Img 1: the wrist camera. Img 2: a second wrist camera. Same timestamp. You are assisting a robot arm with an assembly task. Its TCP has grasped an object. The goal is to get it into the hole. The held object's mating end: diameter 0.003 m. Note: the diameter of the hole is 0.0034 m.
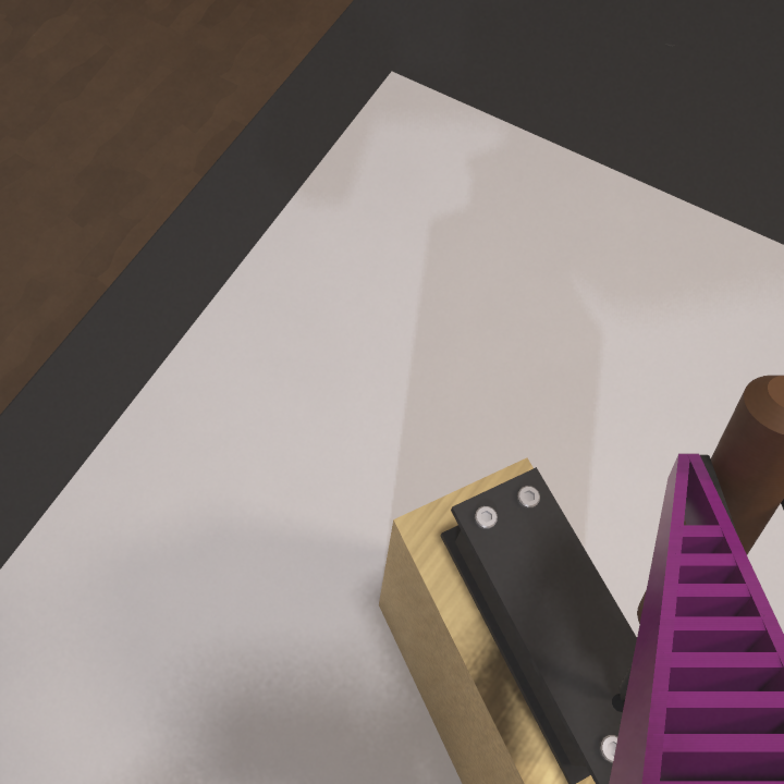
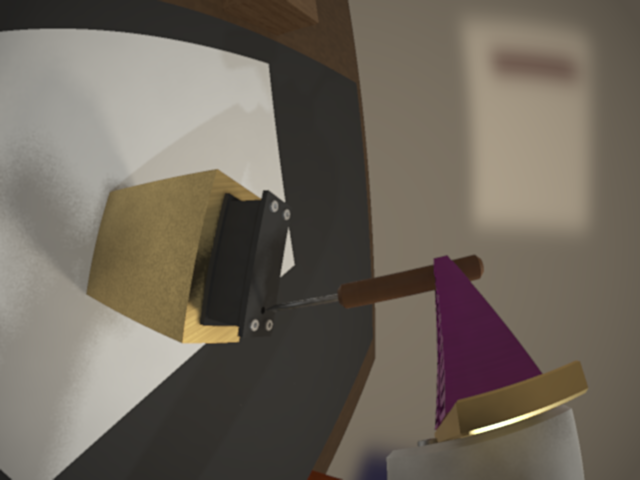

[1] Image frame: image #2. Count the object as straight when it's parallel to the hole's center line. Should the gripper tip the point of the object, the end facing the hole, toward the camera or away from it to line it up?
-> Away from it
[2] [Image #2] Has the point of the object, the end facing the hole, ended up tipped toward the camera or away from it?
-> Toward the camera
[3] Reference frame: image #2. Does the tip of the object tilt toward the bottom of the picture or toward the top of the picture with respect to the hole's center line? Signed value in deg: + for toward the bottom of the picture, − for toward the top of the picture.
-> +17
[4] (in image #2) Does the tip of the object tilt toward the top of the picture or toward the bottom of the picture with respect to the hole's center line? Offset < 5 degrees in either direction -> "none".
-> Down
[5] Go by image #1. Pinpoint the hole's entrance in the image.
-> (620, 702)
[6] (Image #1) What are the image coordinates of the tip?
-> (621, 699)
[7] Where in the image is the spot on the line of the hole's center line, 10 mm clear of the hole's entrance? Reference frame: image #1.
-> (636, 699)
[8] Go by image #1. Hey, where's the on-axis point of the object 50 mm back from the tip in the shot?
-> (693, 571)
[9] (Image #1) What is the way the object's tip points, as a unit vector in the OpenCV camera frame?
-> [0.00, 0.68, 0.73]
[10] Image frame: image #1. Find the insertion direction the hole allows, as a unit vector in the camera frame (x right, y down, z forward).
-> [-0.05, 0.42, 0.90]
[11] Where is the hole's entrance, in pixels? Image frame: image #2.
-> (263, 310)
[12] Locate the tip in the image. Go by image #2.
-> (266, 309)
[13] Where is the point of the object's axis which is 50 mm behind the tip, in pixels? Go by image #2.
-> (382, 288)
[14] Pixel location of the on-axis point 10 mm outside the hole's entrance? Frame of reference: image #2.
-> (282, 314)
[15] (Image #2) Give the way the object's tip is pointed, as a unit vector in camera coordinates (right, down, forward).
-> [-0.95, 0.22, 0.24]
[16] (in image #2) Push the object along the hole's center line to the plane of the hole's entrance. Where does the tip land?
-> (263, 309)
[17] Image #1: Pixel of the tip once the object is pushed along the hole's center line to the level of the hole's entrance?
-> (619, 699)
